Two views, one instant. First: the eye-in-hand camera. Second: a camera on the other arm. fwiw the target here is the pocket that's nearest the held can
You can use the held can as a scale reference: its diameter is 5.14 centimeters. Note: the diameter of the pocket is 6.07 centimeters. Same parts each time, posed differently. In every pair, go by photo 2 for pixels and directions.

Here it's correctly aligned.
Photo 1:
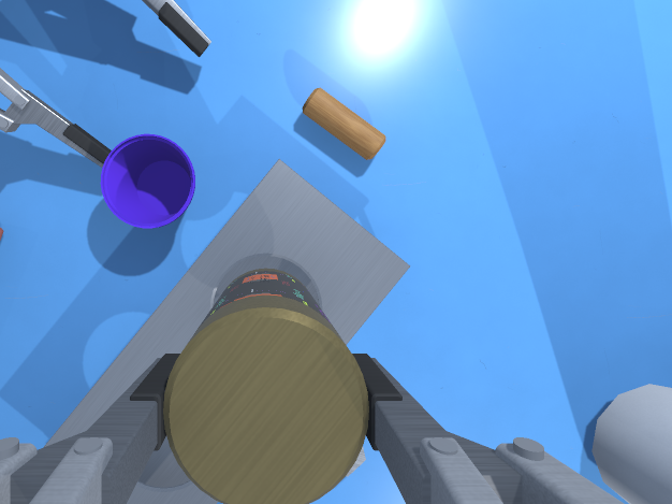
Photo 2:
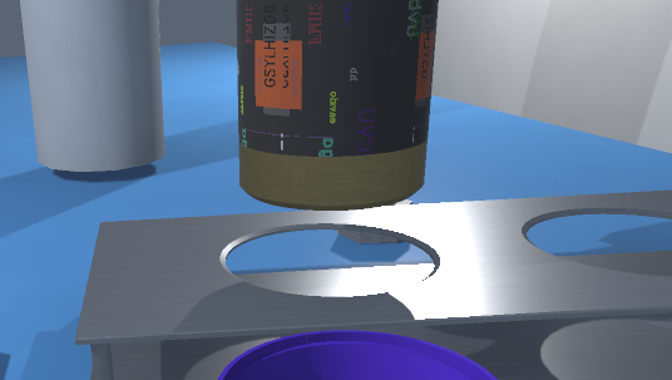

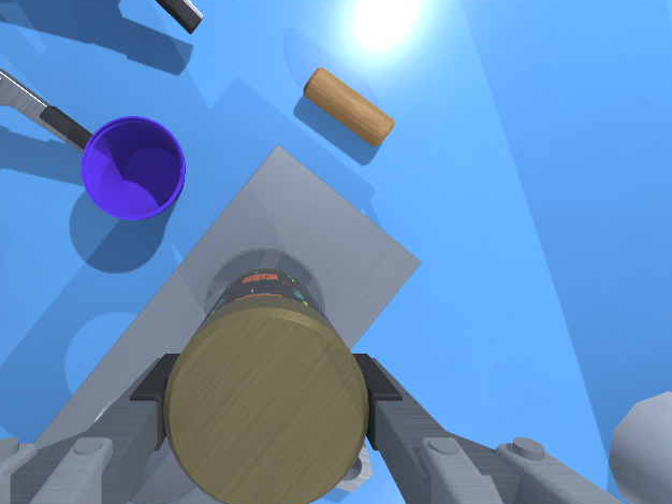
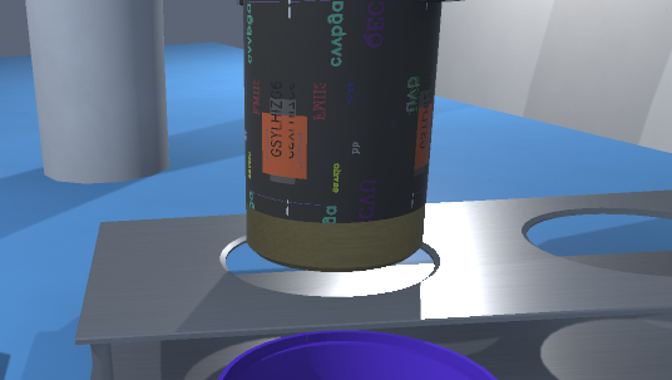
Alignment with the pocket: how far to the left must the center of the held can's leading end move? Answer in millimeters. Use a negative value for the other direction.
1.4
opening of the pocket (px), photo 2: (327, 255)

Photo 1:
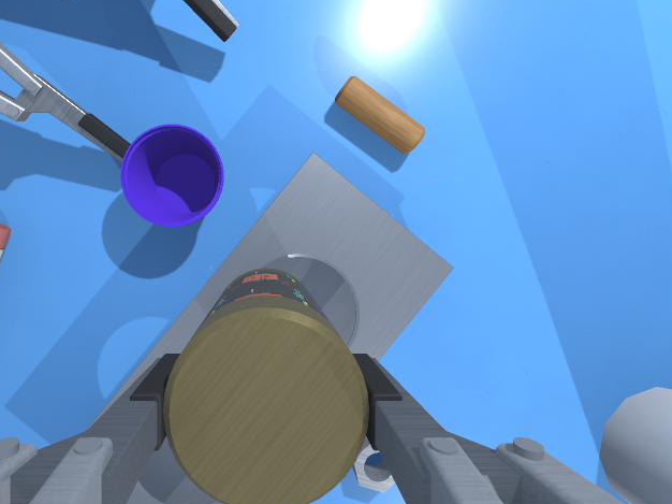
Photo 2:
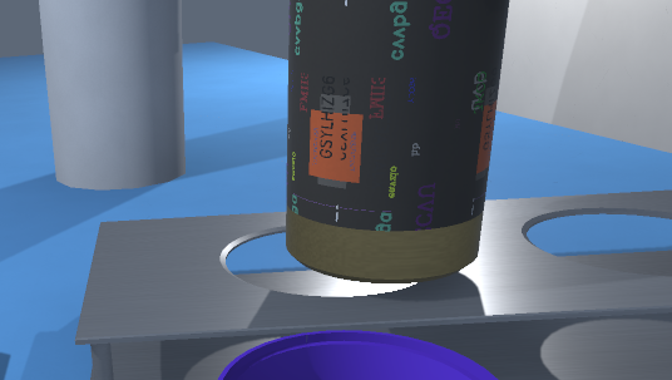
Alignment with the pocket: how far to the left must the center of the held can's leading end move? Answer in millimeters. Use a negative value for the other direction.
14.4
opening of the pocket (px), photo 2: (327, 255)

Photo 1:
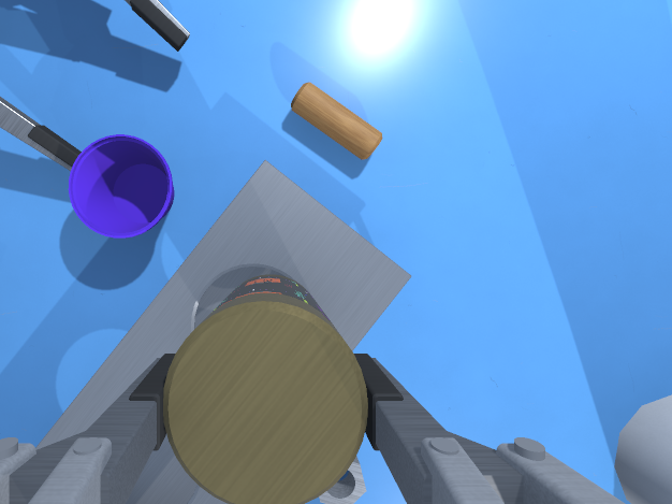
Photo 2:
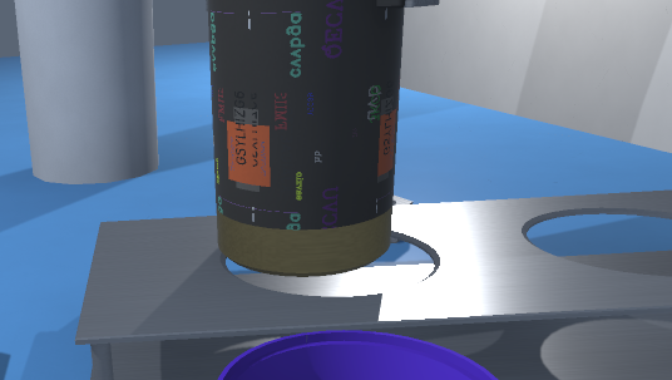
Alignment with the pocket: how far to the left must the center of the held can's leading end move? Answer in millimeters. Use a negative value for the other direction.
-7.4
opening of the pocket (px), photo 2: (327, 255)
